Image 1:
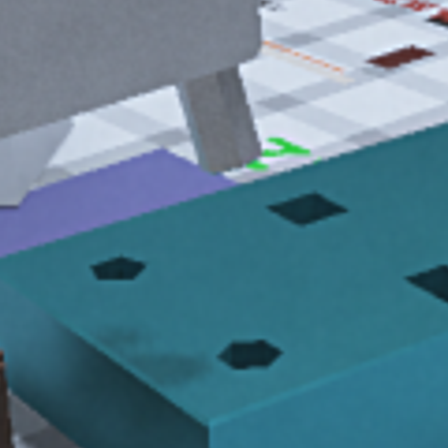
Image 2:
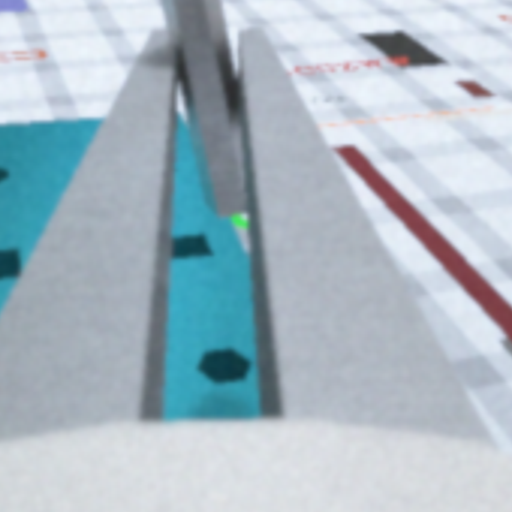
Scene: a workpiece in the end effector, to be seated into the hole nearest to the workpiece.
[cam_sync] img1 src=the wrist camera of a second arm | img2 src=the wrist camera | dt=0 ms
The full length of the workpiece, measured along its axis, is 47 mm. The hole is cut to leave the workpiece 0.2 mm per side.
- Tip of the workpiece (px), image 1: [232, 164]
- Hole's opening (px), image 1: [249, 354]
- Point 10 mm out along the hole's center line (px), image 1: [245, 288]
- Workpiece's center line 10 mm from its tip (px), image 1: [210, 90]
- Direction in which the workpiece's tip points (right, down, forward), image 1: [0.26, 0.92, 0.29]
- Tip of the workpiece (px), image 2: [233, 200]
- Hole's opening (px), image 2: [224, 365]
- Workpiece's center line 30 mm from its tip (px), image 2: [197, 28]
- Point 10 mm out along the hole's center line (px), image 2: [226, 306]
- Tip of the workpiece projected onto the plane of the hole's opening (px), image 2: [225, 369]
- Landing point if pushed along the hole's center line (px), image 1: [243, 356]

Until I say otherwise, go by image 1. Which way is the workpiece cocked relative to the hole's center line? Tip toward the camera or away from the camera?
Toward

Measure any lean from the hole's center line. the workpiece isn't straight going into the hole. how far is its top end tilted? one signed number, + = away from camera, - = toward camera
+9°

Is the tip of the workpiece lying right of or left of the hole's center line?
Left

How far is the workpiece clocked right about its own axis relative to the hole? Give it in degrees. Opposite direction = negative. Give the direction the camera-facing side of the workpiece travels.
-13

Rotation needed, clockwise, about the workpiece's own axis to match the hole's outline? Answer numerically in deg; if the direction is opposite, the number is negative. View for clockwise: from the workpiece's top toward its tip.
-13

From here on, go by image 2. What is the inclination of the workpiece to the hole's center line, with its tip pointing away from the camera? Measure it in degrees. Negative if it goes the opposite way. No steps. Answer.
10

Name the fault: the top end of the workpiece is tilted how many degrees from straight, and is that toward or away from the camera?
10 degrees toward the camera
